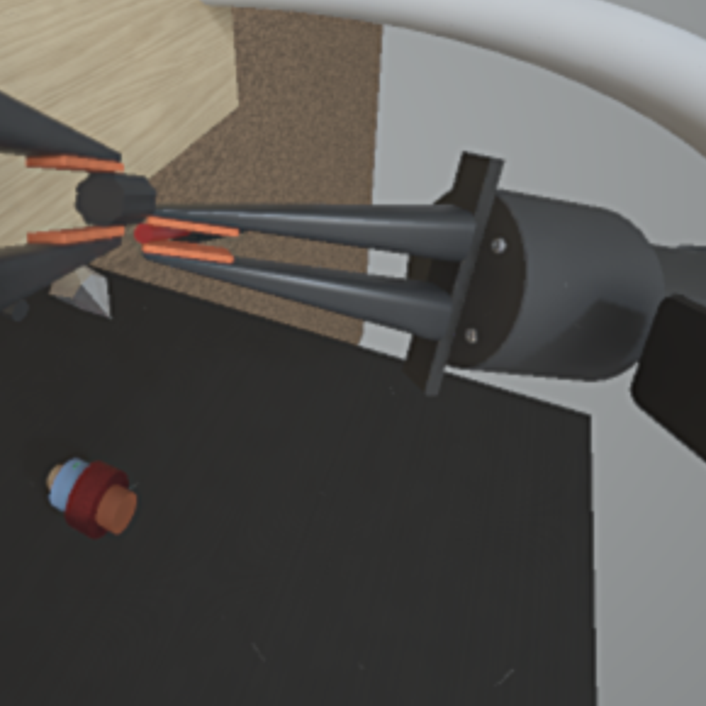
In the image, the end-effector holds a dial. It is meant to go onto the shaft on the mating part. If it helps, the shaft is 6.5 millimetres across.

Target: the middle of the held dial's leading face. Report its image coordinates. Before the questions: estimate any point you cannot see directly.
x=134, y=199
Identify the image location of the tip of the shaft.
x=143, y=233
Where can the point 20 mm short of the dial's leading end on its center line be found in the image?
x=99, y=199
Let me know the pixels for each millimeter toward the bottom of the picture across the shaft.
3.1
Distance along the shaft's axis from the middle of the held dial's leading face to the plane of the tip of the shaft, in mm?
12.4 mm
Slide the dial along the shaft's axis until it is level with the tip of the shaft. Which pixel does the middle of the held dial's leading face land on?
x=151, y=198
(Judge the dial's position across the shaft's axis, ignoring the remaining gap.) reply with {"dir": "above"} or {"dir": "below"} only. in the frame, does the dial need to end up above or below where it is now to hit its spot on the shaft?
{"dir": "below"}
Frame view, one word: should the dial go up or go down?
down
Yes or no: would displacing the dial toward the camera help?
No
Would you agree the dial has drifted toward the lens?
Yes
